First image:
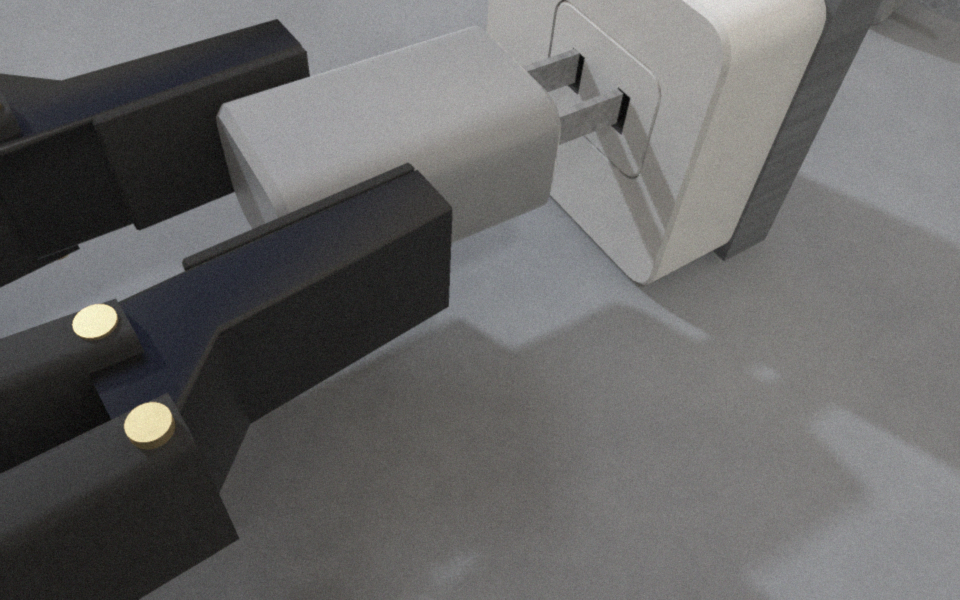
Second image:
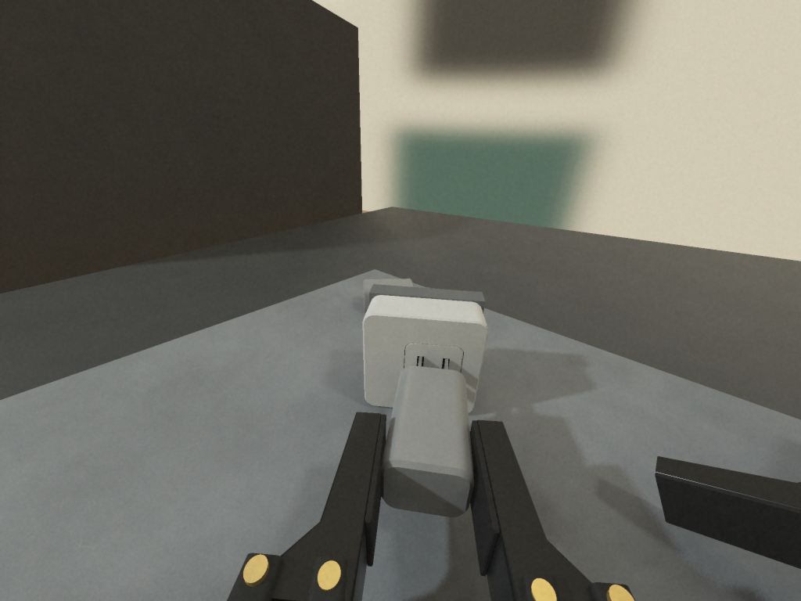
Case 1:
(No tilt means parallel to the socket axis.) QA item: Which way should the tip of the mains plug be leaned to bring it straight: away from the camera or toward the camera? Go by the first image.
The tip should be leaned 2° away from the camera.

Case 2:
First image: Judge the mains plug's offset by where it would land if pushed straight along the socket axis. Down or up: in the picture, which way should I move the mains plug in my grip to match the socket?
down

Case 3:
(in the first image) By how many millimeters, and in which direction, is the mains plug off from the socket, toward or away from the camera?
1.2 mm toward the camera

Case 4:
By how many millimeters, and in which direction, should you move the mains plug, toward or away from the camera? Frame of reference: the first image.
1.2 mm away from the camera
